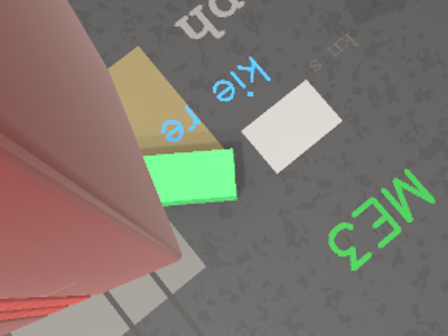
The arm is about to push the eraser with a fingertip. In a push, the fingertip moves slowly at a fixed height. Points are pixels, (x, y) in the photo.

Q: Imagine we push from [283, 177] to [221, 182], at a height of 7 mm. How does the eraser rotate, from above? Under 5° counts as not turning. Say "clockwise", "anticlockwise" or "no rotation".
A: no rotation
